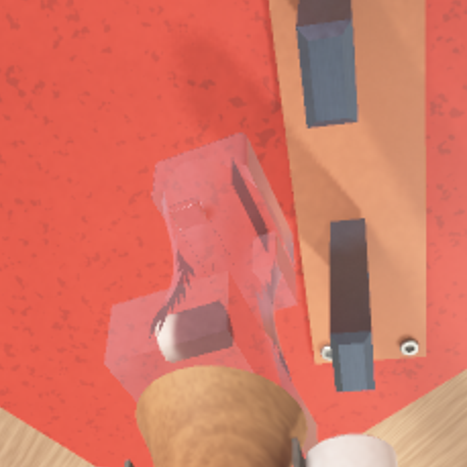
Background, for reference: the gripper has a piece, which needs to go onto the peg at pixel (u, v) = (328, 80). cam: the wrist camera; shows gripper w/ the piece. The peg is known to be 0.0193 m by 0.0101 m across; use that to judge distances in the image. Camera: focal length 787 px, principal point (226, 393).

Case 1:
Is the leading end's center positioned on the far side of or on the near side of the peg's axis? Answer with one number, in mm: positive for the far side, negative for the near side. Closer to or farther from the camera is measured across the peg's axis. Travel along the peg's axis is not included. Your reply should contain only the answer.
24.5
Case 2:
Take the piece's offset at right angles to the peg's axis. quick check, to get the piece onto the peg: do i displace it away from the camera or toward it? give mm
toward the camera, 24.5 mm
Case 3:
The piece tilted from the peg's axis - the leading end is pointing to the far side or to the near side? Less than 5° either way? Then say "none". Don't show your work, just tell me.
Near side
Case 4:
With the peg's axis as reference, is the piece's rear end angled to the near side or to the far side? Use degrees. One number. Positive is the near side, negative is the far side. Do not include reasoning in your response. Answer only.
-9
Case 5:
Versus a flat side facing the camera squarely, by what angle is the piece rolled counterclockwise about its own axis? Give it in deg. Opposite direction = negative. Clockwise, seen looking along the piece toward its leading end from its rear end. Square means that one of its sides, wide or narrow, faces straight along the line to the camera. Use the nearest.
24
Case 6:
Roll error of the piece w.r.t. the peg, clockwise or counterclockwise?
Counterclockwise
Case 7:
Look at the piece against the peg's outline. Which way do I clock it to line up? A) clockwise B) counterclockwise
A
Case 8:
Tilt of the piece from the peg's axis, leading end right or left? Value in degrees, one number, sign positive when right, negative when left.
-6
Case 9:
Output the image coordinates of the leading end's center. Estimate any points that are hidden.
(226, 202)
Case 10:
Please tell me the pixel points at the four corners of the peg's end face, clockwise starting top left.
(307, 40), (341, 35), (347, 117), (315, 121)
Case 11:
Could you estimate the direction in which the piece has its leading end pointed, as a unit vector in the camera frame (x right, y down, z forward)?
[0.01, -0.79, 0.61]
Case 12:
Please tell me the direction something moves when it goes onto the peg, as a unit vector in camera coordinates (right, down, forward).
[0.10, -0.68, 0.73]
